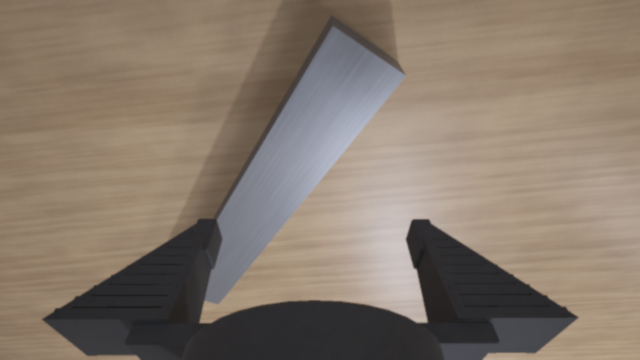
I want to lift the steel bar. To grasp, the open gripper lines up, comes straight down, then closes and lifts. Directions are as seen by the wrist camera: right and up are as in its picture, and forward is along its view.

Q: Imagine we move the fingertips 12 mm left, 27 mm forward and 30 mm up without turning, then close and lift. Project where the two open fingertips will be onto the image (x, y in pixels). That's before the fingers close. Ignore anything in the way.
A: (213, 163) and (369, 163)

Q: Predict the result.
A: The fingers miss it, and close on air.
